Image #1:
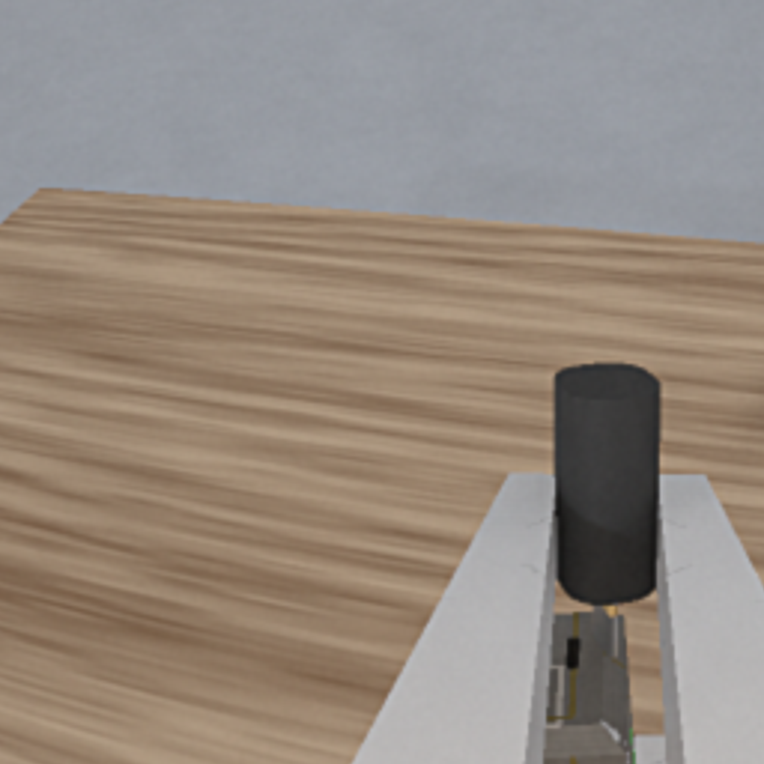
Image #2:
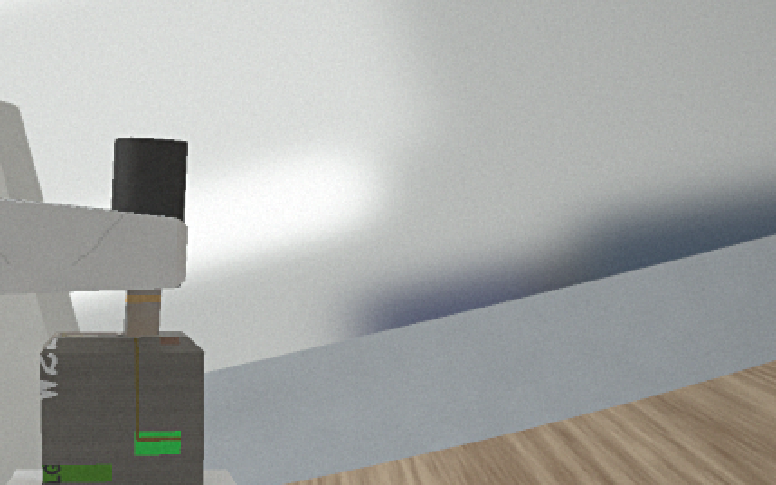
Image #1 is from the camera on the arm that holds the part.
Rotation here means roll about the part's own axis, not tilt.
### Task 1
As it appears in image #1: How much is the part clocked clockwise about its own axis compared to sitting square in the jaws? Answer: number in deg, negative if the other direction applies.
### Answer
-19.1
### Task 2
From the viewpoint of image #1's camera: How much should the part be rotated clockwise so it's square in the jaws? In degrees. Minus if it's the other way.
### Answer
19.1
